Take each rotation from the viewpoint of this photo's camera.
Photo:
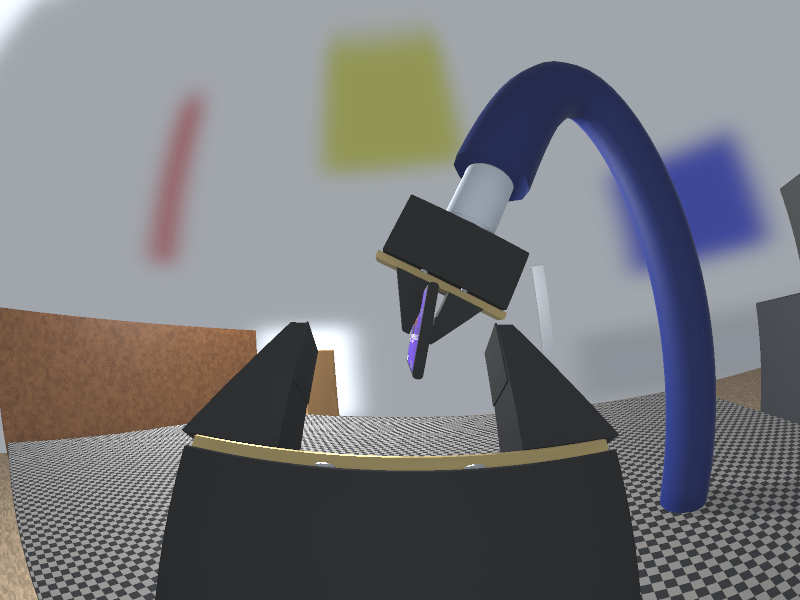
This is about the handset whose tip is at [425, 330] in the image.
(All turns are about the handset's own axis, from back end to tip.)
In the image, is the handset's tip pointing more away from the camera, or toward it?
Toward

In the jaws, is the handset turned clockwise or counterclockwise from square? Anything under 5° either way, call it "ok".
Counterclockwise
